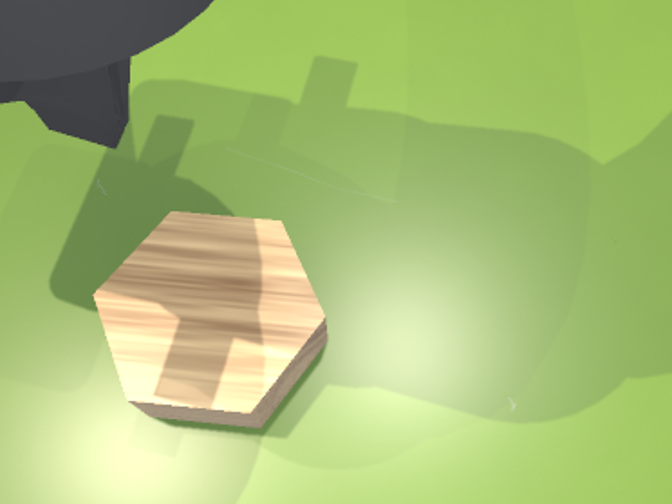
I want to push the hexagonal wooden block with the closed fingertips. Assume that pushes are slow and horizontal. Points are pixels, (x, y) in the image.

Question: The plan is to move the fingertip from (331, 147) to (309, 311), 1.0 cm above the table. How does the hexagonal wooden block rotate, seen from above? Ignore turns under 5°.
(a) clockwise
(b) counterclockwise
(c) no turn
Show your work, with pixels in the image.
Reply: In the image, it goes mostly down.
The center of mass is at (215, 318).
The push's line passes right of the center of mass.
Pushing down, right of the center of mass, turns it clockwise.
Answer: a
